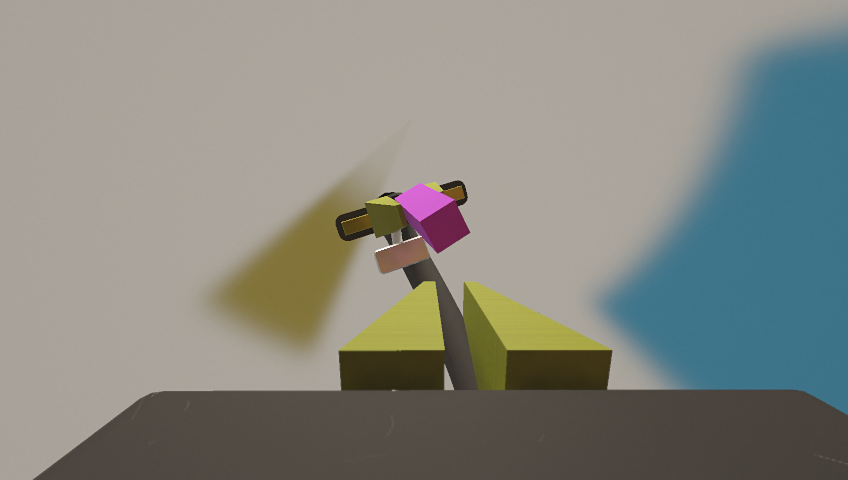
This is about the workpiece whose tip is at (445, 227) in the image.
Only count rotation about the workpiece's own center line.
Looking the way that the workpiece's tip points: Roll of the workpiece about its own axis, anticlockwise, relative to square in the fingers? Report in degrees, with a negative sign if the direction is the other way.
-15
